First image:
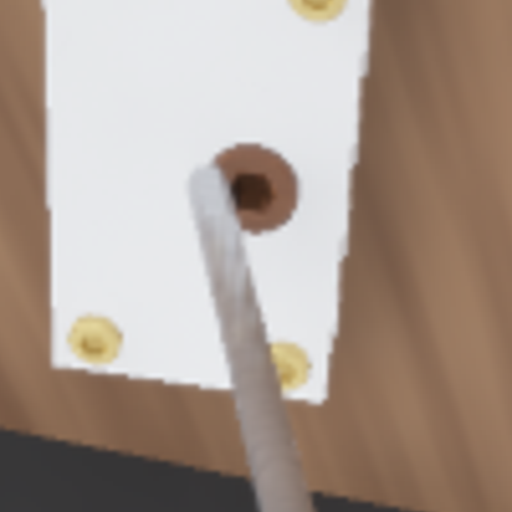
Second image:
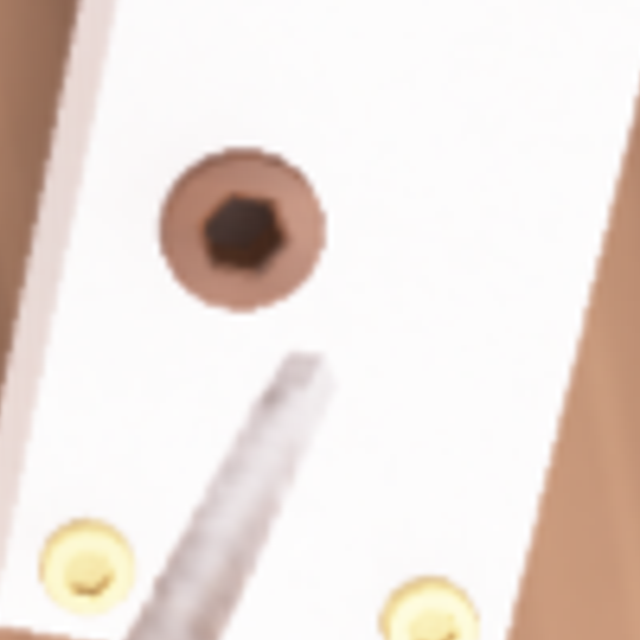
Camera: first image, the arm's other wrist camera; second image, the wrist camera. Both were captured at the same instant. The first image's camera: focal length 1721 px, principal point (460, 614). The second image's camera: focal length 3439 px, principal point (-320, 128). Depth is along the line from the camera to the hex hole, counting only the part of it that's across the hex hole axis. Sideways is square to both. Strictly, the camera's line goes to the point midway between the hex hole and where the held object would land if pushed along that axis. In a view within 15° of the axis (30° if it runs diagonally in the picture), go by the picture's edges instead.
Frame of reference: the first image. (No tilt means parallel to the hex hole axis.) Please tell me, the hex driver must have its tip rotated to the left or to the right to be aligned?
To the right.
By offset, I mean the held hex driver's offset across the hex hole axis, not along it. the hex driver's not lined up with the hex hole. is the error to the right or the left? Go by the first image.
to the left
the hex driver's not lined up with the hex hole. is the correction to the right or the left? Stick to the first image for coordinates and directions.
to the right
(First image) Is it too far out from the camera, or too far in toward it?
Too far in toward the camera, 5.7 mm.
